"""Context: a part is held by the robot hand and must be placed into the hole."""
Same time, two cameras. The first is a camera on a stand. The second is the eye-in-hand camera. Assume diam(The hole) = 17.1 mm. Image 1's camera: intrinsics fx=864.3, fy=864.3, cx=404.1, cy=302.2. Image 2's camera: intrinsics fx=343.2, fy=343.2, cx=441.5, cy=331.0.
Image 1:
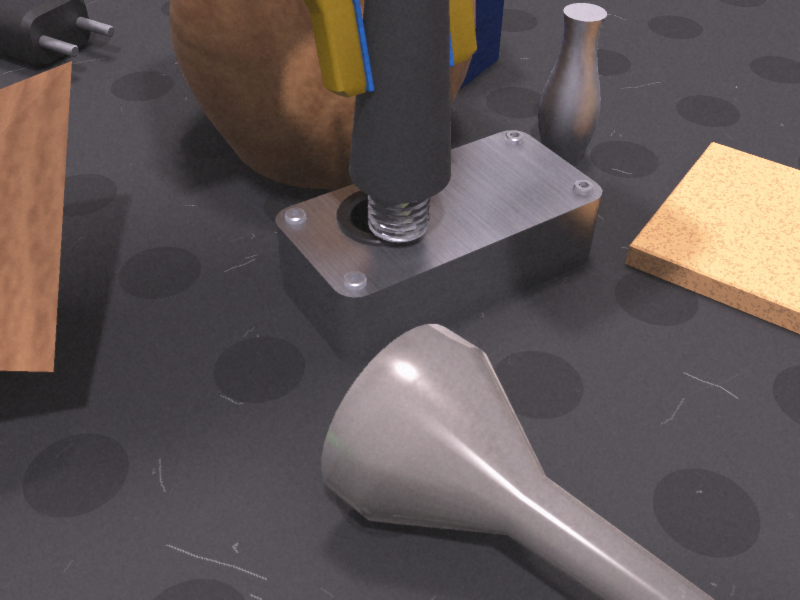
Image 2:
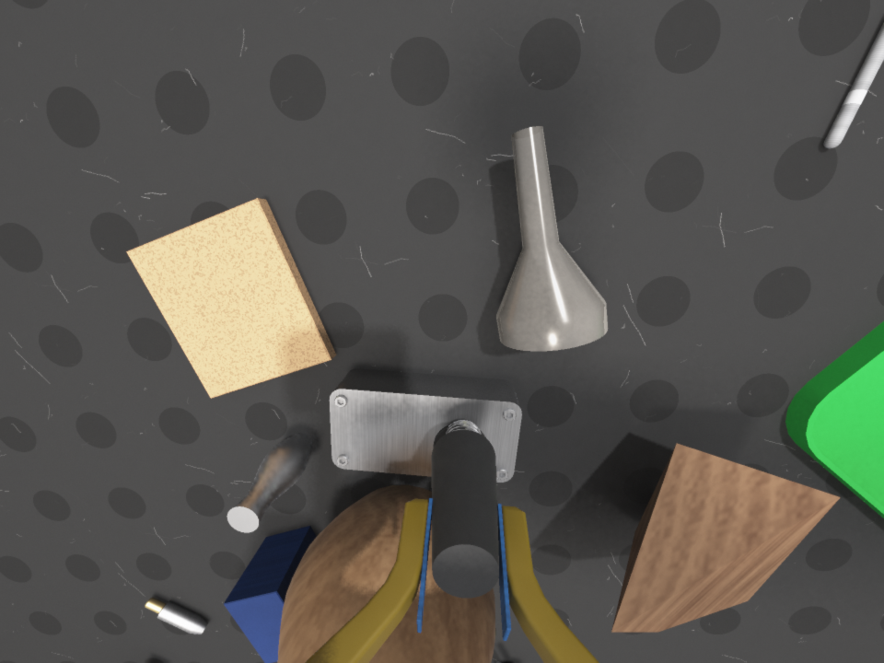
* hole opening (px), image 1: (382, 212)
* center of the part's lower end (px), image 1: (398, 223)
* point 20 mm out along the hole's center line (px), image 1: (382, 147)
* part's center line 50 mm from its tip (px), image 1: (405, 44)
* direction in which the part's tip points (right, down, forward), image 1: [-0.04, 0.71, 0.70]
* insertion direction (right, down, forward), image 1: [-0.02, 0.74, 0.68]
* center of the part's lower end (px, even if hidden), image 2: (463, 435)
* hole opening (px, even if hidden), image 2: (460, 448)
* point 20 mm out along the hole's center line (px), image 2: (460, 480)
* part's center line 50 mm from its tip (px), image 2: (464, 526)
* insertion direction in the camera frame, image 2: [0.06, -0.28, 0.96]
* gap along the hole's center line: 1.7 mm
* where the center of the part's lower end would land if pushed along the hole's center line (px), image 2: (463, 433)
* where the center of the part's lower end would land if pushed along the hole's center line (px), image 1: (397, 229)
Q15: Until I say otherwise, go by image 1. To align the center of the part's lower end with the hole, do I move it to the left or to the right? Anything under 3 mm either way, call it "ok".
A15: left
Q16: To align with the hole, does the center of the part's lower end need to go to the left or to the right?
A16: left
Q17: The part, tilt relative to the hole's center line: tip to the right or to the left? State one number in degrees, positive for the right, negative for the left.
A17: -1
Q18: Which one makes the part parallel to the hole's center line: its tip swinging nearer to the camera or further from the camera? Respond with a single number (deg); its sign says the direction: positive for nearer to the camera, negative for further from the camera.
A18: 2
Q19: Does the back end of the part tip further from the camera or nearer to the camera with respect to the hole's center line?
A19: nearer
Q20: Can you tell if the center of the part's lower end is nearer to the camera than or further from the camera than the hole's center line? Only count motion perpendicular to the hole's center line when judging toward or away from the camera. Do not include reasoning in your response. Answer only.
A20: nearer
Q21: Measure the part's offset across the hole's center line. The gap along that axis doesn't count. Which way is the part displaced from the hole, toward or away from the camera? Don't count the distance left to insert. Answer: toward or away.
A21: toward
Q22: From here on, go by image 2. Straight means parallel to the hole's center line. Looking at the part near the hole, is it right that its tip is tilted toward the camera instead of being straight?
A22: No
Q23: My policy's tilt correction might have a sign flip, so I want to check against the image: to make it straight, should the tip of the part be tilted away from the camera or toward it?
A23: The tip should be tilted toward the camera.
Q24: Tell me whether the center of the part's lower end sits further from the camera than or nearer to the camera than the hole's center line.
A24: nearer
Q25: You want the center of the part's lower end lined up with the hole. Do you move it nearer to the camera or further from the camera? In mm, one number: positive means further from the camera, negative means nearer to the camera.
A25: 8.0
